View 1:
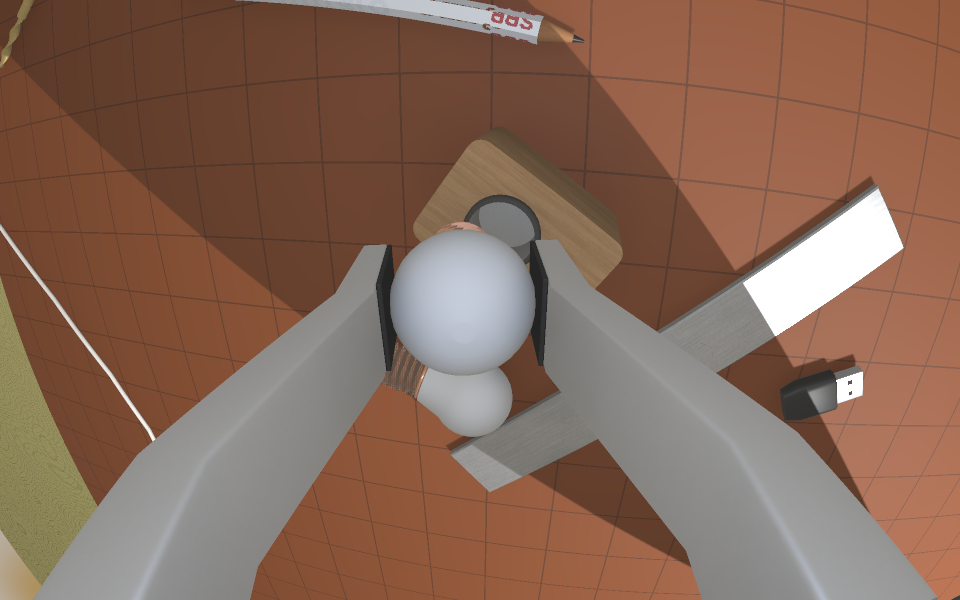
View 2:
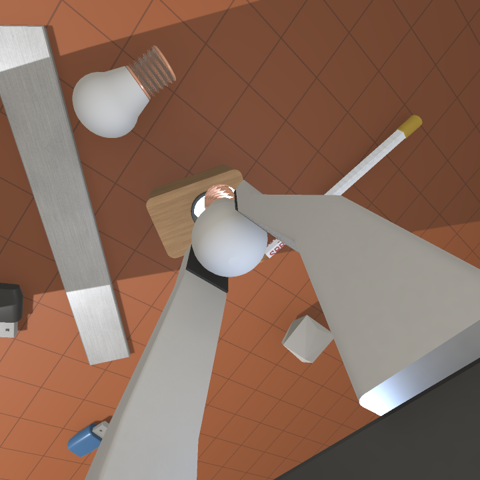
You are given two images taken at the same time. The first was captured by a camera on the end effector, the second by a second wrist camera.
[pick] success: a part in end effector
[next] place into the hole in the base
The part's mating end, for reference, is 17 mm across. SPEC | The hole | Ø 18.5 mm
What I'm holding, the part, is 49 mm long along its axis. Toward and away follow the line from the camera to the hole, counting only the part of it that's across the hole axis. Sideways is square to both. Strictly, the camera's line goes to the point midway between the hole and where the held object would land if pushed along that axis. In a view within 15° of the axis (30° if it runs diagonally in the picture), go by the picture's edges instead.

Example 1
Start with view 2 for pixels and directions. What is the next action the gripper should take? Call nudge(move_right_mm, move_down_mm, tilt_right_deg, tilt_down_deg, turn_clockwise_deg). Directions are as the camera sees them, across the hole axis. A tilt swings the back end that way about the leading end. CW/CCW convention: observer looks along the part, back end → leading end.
nudge(-3.6, 8.2, 5, -13, 0)

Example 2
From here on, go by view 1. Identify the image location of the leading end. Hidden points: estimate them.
(461, 252)

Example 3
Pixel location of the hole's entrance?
(500, 235)

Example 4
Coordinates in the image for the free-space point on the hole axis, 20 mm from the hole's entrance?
(486, 261)

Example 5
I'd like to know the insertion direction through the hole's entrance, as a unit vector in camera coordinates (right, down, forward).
[0.19, -0.42, 0.89]

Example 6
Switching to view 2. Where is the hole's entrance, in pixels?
(212, 212)

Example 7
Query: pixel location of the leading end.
(221, 199)

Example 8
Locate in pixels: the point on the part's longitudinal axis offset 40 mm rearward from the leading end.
(231, 245)

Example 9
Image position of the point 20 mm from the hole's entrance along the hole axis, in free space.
(218, 222)

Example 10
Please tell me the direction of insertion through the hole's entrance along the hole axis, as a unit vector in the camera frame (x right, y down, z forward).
[-0.24, -0.33, 0.91]

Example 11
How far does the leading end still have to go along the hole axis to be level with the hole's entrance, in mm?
9.0 mm

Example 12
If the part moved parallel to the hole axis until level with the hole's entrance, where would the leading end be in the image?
(218, 196)

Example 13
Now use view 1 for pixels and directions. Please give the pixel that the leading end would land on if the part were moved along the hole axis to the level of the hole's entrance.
(468, 240)

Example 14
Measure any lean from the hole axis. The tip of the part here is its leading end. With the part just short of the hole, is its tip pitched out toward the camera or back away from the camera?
Back away from the camera

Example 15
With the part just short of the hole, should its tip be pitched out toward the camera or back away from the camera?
Out toward the camera
